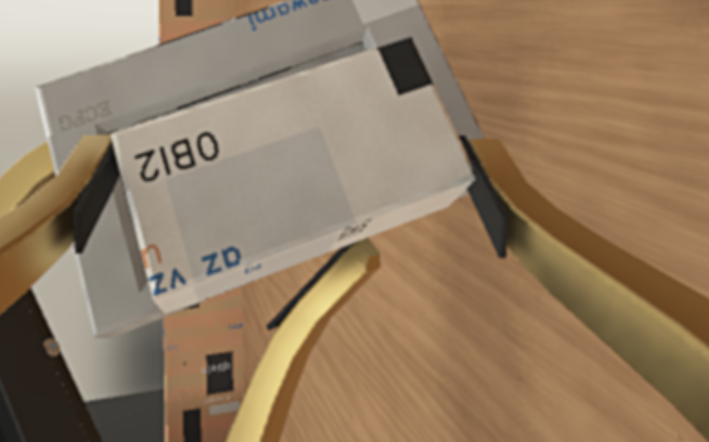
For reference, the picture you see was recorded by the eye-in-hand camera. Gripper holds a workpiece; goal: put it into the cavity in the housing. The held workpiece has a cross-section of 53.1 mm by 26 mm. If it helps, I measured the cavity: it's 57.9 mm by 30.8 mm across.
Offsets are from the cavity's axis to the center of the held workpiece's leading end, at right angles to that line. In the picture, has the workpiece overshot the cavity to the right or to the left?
It has overshot to the right.
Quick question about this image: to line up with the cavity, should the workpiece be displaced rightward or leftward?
It should be displaced leftward.
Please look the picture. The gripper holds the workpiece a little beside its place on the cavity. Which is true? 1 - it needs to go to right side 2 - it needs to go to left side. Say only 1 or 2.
2
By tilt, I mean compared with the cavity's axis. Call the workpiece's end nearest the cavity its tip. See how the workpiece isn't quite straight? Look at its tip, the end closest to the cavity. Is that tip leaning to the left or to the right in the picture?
Left
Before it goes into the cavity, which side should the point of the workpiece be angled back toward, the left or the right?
It should be angled back toward the right.
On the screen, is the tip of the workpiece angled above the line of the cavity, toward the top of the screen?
No
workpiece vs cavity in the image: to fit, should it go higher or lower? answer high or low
high
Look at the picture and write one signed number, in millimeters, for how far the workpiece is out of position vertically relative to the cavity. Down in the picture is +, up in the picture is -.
+10.0 mm
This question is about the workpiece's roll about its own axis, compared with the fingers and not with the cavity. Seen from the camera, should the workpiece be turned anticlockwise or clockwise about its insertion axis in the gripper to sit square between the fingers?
Clockwise
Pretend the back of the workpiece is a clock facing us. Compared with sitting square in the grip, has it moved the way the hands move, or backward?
It has moved backward, 21°.
